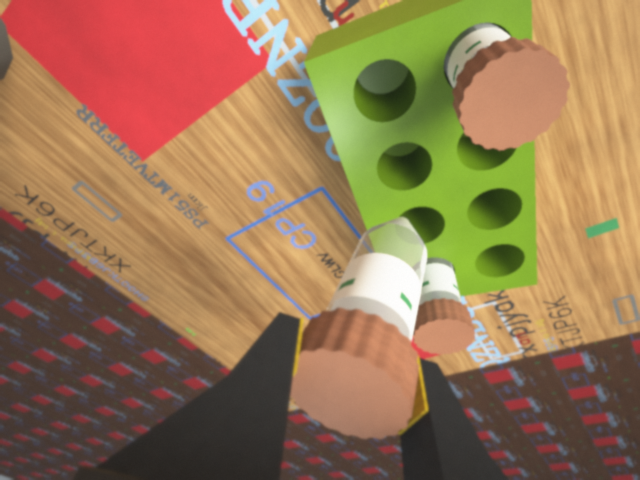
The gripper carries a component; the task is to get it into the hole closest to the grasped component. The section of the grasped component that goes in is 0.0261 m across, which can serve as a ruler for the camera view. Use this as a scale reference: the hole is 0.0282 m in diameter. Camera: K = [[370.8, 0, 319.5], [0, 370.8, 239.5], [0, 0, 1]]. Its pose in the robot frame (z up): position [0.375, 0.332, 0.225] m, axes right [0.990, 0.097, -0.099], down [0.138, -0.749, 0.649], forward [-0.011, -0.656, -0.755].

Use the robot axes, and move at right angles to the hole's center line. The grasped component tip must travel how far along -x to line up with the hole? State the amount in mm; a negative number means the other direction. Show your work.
Move right ≈ 4.5 mm, along [0.94, 0.34, 0.00]
Move to the far side ≈ -1.3 mm, along [0.34, -0.94, 0.00]
x: 4.5 × 0.94 + -1.3 × 0.34 = 3.8 mm
=> -3.8
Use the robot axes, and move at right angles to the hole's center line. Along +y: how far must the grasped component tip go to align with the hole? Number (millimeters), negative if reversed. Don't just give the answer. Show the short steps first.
Move right ≈ 4.5 mm, along [0.94, 0.34, 0.00]
Move to the far side ≈ -1.3 mm, along [0.34, -0.94, 0.00]
y: 4.5 × 0.34 + -1.3 × -0.94 = 2.8 mm
=> +2.8
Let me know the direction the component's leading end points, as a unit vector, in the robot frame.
[0.25, -0.10, -0.96]
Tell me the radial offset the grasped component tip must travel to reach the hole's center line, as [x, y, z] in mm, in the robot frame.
[3.8, 2.7, 0.0]
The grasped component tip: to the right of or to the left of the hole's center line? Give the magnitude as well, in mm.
4.5 mm left
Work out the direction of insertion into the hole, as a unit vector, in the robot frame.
[0.00, 0.00, -1.00]
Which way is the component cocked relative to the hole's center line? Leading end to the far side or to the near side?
far side
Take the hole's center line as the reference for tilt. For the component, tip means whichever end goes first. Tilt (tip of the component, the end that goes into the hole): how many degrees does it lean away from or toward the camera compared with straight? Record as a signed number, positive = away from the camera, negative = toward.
10°
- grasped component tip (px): (401, 223)
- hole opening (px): (404, 167)
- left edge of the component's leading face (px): (394, 223)
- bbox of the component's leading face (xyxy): [394, 216, 409, 230]
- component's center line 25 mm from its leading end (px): (390, 255)
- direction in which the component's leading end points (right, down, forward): [0.33, -0.52, 0.79]
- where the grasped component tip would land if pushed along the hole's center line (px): (395, 171)
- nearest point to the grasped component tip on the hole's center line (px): (411, 219)
